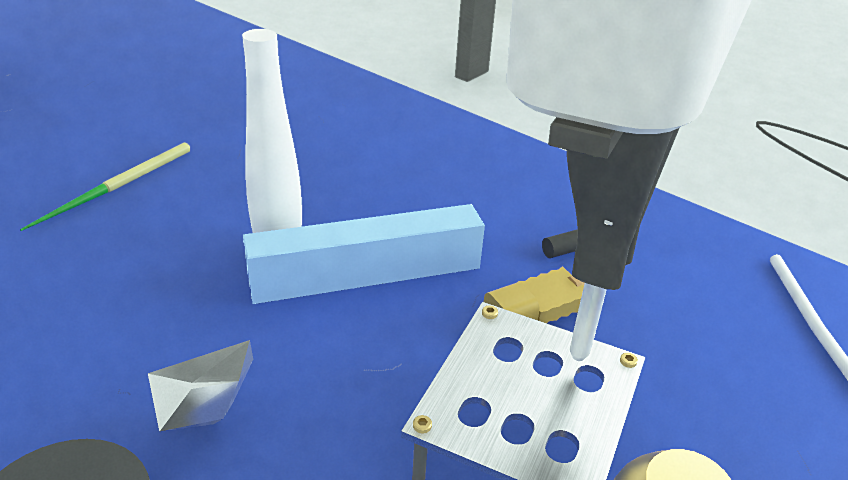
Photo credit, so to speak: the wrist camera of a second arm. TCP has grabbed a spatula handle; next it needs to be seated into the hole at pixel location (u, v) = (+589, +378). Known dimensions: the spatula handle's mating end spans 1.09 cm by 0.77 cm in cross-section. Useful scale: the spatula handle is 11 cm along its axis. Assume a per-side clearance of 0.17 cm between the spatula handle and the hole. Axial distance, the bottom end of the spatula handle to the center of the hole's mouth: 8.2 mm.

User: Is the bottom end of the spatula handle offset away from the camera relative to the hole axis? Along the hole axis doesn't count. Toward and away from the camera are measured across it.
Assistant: yes
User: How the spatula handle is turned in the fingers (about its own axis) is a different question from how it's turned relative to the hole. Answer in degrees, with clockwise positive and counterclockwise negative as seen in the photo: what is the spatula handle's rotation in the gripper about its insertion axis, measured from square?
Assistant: -5°
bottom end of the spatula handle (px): (578,355)
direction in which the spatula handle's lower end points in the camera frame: [-0.05, 0.80, 0.60]
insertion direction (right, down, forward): [-0.05, 0.80, 0.60]
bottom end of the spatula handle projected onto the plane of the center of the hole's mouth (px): (575,370)
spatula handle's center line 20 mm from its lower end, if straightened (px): (588,316)
